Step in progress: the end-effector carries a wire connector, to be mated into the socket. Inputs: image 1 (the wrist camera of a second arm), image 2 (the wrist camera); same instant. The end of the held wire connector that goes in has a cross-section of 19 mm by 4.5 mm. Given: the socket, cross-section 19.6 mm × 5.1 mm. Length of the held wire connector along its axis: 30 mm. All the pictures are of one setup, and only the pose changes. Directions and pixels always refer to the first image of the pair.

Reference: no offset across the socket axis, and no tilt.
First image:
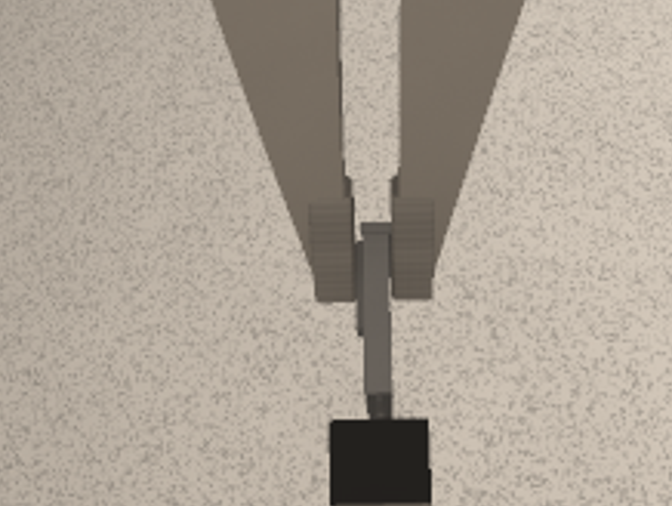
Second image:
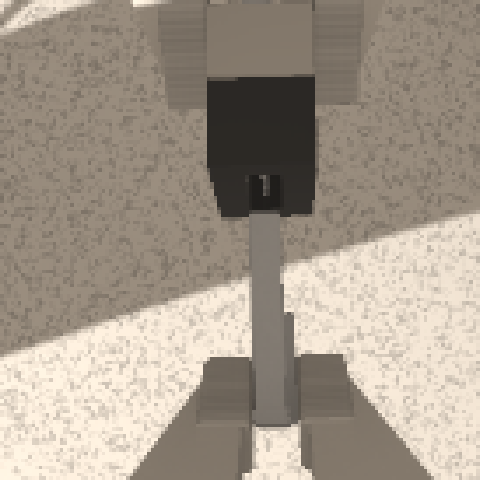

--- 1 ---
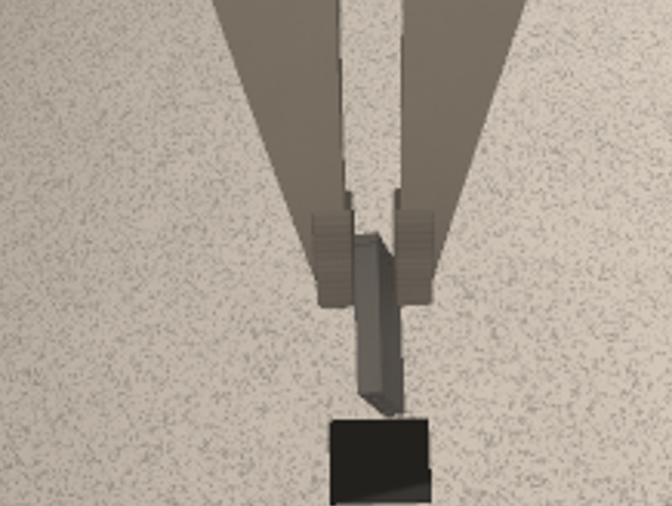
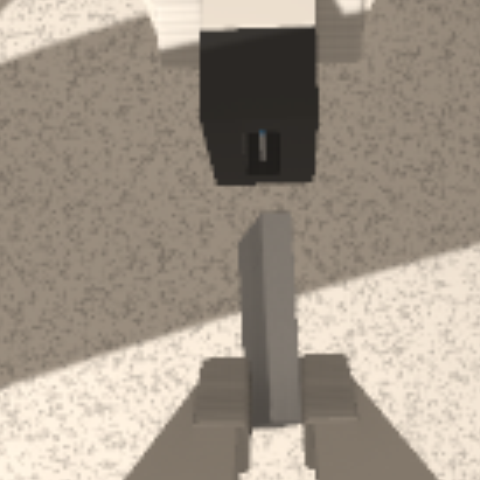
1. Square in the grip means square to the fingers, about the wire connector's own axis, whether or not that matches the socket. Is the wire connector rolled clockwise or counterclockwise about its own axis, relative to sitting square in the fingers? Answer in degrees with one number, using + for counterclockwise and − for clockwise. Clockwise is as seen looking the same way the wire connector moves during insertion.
-13
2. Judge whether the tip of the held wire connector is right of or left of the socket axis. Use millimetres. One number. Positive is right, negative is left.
+1
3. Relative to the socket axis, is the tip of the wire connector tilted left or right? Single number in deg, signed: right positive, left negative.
+1

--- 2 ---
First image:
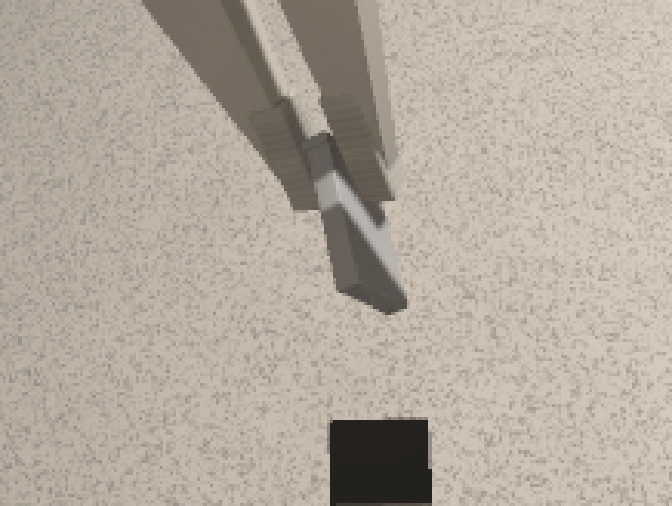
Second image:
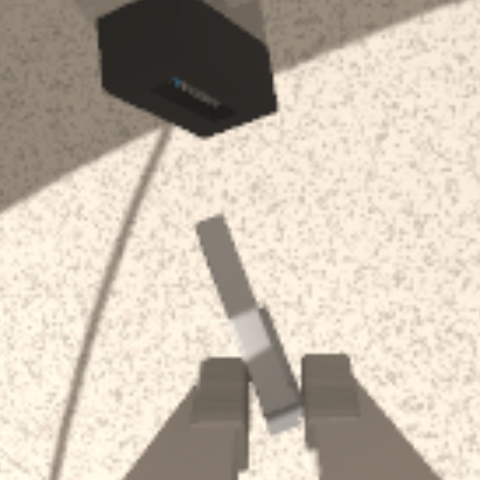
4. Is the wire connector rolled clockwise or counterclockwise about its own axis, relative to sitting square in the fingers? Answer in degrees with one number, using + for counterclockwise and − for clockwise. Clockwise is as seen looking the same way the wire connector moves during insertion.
+1
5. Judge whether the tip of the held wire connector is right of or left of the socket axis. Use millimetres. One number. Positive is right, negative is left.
-1
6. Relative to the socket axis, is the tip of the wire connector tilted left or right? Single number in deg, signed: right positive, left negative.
+12

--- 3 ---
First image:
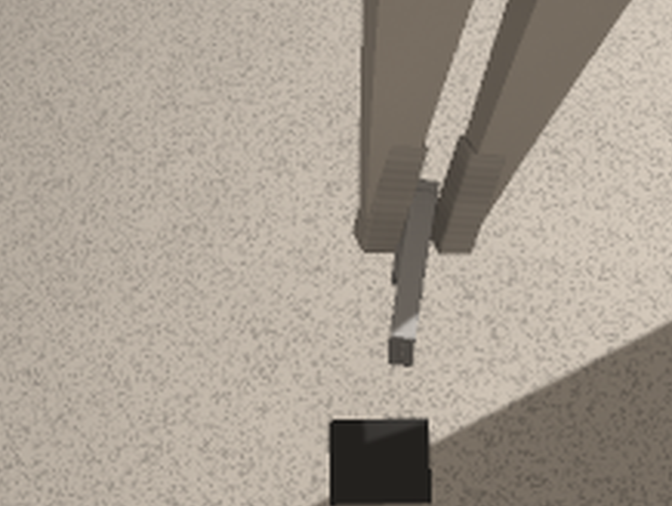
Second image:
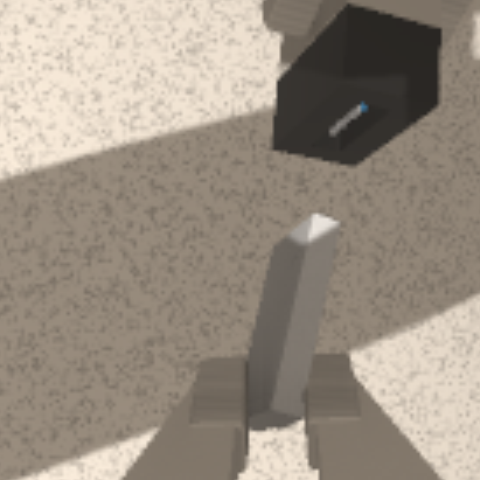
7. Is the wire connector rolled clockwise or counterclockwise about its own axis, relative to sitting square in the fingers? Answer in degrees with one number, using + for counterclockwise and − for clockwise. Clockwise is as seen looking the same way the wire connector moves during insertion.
-20
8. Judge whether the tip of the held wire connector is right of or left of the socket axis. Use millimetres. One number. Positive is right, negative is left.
+4
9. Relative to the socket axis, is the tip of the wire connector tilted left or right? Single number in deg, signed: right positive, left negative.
-9
